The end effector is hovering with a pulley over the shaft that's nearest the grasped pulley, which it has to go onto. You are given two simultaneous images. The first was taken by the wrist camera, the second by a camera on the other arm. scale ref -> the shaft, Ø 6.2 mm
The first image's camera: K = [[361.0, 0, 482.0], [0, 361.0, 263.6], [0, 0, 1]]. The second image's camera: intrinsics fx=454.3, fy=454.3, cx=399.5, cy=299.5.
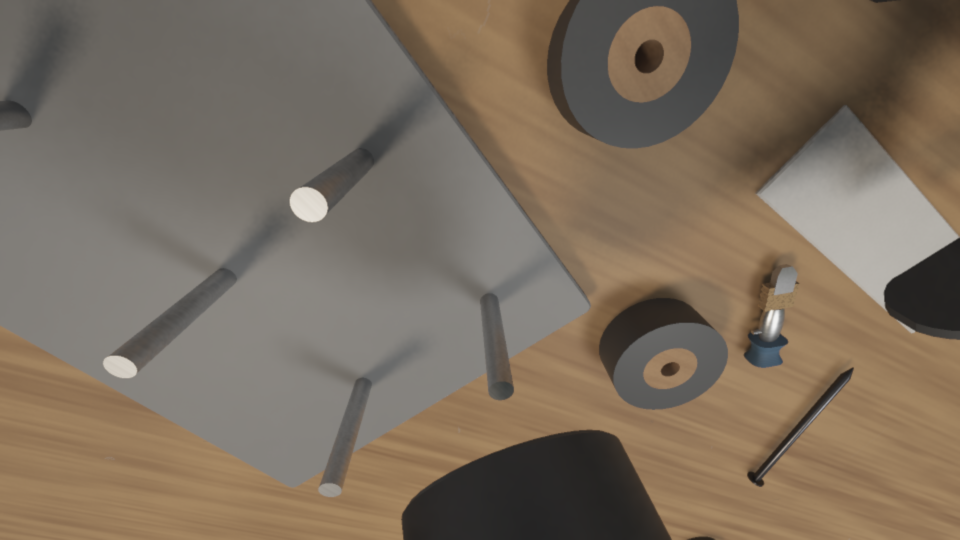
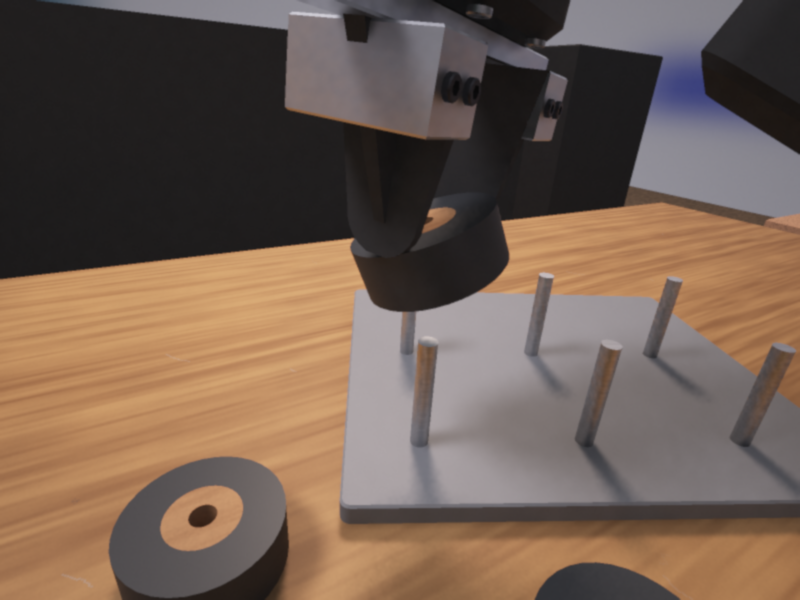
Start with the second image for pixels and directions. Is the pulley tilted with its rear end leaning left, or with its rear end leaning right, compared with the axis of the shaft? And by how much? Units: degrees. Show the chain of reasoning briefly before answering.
Leading end at (438, 274)
10 mm back along its center line: (427, 242)
If it were straight, that would be at (441, 240)
The difference has a component of 13.4 px left
At about 3.67 px/mm, that's 13.4 / 3.67 = 3.7 mm
Its rear end leans asin(3.7 / 10) = 22° that way, so its leading end points right
Final answer: 22 degrees left

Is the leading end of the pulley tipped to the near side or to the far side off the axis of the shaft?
far side

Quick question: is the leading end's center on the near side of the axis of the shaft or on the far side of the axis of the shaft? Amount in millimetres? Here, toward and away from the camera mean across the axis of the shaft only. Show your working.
The second image: leading end at (438, 274), shaft at (428, 341)
The first image: leading end at (514, 480), shaft at (501, 390)
Let g be the gap along the axis, d the offset away from the second image's camera, and s the offset to the right in the second image
s ≈ 1.0 mm
In the second image it looks 19.0 mm out along the axis: 0.87 g + 0.5 d = 19.0
In the first image it looks 0.2 mm across the axis (right is positive): -0.94 d - 0.35 s = 0.2
Solving: g = 22.2 mm, d = -0.6 mm
Final answer: 0.6 mm to the near side
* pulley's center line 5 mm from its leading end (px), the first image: (523, 511)
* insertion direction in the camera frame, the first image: [-0.06, -0.46, 0.89]
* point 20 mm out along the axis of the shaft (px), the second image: (433, 280)
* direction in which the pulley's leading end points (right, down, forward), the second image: [0.32, 0.85, 0.42]
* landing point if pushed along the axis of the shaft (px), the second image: (431, 342)
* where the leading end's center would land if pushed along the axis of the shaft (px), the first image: (501, 387)

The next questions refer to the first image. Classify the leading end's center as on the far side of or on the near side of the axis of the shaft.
near side

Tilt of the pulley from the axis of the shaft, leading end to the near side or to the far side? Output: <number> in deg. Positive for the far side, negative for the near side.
-19

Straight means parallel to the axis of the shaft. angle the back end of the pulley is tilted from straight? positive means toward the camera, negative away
-19°
